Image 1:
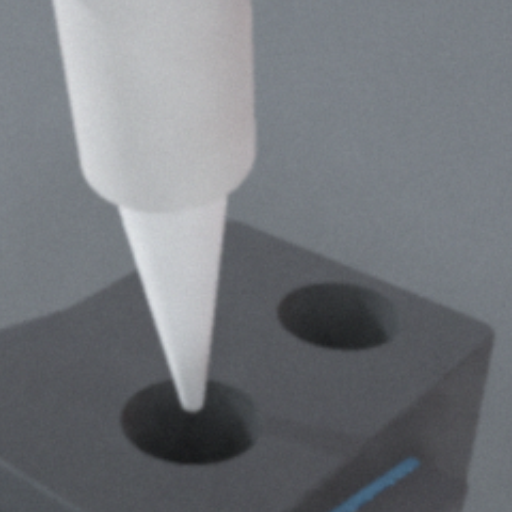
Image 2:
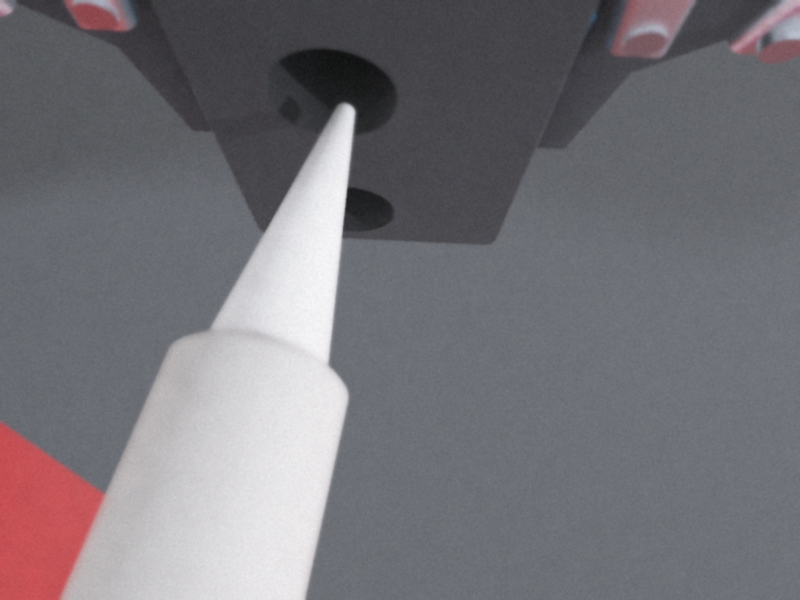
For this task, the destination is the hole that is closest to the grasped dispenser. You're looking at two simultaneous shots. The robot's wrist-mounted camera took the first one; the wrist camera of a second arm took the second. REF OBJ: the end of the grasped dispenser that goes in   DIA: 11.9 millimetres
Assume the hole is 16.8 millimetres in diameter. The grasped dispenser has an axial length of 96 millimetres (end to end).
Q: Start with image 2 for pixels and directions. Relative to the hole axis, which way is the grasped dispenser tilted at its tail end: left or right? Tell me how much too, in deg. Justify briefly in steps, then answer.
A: Tip at (345, 111)
50 mm back along its center line: (221, 497)
If it were straight, that would be at (309, 522)
The difference has a component of 82.2 px left
At about 11.12 px/mm, that's 82.2 / 11.12 = 7.4 mm
Its tail end leans asin(7.4 / 50) = 9° that way, so its tip points right
Final answer: Left, 9°
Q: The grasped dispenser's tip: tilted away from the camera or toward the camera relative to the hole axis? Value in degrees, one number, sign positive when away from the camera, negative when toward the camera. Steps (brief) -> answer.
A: If it were straight, the grasped dispenser would be seen about 53° from end-on
It's seen about 39° from end-on
Its tail end leans 53 - 39 = 14° toward the camera, so its tip points away from the camera
Final answer: 14
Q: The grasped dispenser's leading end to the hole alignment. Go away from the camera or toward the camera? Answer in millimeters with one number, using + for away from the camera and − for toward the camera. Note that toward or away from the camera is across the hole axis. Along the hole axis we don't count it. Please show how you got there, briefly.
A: Image 2: tip at (345, 111), hole at (332, 97)
Image 1: tip at (192, 402), hole at (191, 419)
Let g be the gap along the axis, d the offset away from image 2's camera, and s the offset to the right in image 2
s ≈ 1.9 mm
In image 2 it looks 1.5 mm out along the axis: 0.79 g + 0.61 d - 0.01 s = 1.5
In image 1 it looks 0.0 mm across the axis (right is positive): 0.73 d - 0.69 s = 0.0
Solving: g = 0.5 mm, d = 1.8 mm
Final answer: -1.8
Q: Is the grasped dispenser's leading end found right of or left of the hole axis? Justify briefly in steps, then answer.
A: Tip at (345, 111), hole at (332, 97)
Gap along the axis ≈ 0.5 mm
Pushed straight in, it lands at (345, 108)
Its miss has a component of 14.7 px right
Scale that way ≈ 7.85 px/mm
Offset = 14.7 / 7.85 = 1.9 mm
Final answer: Right
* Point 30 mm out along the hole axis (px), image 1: (200, 190)
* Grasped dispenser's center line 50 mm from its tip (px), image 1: (159, 62)
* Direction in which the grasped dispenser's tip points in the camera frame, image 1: [0.07, 0.65, 0.75]
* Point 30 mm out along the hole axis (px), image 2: (310, 323)
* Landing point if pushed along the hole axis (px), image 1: (192, 406)
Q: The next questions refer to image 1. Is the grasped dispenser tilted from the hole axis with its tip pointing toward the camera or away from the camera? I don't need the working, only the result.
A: Away
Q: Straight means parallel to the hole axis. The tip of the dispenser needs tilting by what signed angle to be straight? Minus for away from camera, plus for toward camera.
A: +16°
